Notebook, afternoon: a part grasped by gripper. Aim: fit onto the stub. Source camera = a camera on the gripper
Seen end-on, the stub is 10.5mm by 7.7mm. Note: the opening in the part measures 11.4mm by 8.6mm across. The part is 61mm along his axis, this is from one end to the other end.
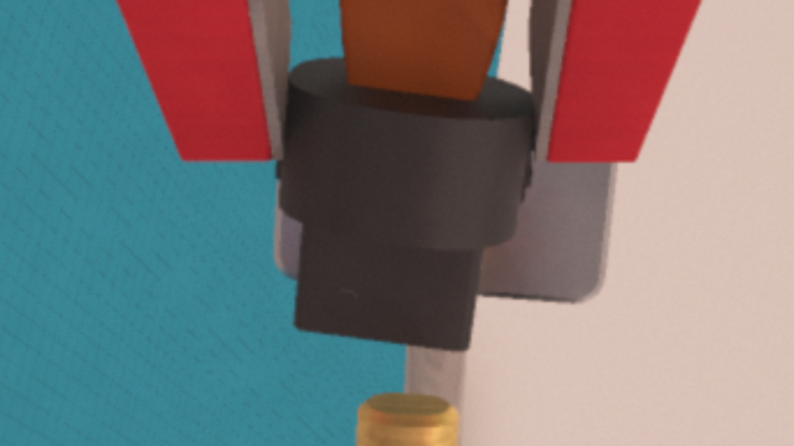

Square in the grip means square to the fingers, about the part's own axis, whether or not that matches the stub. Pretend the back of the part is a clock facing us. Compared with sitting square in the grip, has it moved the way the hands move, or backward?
It has moved the way the hands move, 4°.

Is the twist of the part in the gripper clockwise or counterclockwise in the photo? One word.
clockwise

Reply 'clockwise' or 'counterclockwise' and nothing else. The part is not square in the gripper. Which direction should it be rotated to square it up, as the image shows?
counterclockwise

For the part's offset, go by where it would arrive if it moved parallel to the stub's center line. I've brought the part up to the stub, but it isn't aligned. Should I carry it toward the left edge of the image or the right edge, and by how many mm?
The right edge, 2.7 mm

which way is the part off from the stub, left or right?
left

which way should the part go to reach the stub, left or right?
right

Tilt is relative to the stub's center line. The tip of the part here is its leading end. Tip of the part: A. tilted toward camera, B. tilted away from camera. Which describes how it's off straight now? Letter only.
B

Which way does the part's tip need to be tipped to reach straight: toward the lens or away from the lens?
Toward the lens, by 4°.

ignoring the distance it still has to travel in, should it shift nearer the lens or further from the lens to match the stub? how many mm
nearer the lens, 10.3 mm

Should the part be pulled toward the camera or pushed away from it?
pulled

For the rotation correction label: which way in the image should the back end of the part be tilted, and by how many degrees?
Left, 4°
